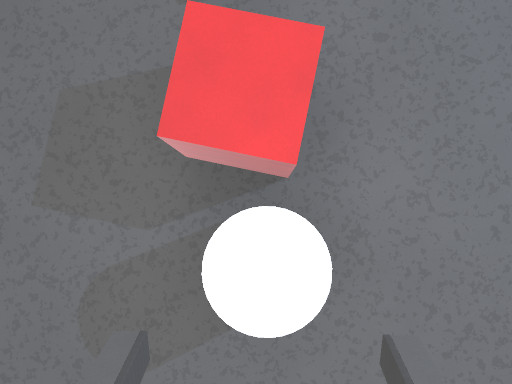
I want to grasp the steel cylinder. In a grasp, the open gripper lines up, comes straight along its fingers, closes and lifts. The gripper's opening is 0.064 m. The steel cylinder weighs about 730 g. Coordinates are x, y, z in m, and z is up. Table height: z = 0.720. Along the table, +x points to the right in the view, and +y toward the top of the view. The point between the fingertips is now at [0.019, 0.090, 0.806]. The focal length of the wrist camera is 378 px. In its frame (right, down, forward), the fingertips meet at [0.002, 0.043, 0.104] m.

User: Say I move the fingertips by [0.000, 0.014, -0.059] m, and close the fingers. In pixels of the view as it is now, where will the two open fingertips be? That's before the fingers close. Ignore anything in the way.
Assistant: [192, 264] and [339, 266]

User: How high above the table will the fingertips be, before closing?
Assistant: 0.027 m

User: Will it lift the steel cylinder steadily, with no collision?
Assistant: Yes.

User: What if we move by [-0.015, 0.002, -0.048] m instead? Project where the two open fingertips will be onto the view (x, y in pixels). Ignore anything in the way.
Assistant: [150, 297] and [307, 300]

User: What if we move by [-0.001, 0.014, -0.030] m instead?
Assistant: [172, 274] and [351, 276]

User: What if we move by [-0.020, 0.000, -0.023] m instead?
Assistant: [111, 320] and [299, 323]

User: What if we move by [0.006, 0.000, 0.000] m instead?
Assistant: [171, 344] and [403, 348]
